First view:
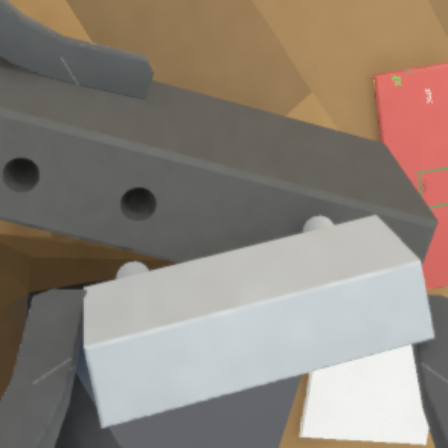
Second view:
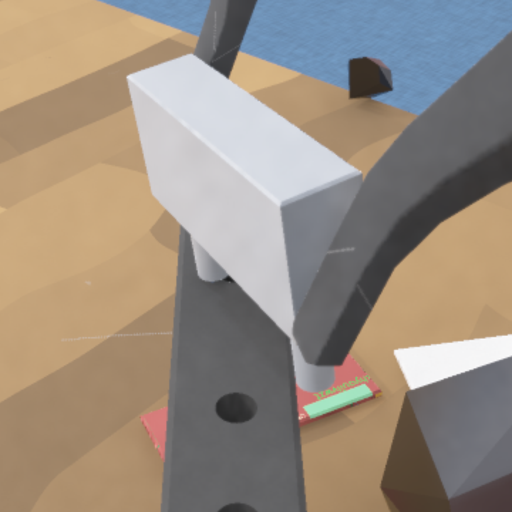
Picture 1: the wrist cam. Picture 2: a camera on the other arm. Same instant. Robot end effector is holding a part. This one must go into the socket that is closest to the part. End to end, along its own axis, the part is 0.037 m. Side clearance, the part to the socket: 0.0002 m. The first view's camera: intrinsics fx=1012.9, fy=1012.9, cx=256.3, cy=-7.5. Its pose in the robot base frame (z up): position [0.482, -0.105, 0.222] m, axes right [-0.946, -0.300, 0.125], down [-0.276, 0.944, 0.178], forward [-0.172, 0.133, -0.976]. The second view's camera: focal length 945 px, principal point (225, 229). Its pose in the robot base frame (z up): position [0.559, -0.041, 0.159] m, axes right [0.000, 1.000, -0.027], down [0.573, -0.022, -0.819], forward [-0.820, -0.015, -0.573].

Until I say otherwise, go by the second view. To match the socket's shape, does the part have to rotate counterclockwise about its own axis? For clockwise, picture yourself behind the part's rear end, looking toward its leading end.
no

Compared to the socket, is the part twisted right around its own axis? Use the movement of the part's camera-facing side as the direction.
yes

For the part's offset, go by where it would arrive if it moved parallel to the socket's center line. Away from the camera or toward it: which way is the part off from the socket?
away

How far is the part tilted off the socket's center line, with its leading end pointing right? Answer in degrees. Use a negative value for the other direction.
8

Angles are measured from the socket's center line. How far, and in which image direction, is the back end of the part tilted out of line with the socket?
8° to the left

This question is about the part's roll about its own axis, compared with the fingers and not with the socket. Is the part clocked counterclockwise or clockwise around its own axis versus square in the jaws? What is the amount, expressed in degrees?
12 degrees counterclockwise
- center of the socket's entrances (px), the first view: (229, 227)
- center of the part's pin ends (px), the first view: (226, 253)
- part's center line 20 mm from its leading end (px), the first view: (245, 296)
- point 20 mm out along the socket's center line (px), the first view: (241, 282)
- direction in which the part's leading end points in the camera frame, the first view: [-0.17, -0.07, 0.98]
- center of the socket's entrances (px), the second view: (235, 333)
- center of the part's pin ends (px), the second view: (261, 323)
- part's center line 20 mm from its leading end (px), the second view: (245, 220)
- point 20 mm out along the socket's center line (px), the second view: (236, 231)
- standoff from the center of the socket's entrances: 2 mm
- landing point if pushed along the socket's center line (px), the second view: (261, 330)
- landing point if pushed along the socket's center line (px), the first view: (226, 249)

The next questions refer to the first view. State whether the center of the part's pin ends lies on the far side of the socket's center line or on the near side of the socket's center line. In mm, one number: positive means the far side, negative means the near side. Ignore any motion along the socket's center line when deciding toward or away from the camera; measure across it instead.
4

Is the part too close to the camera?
No.
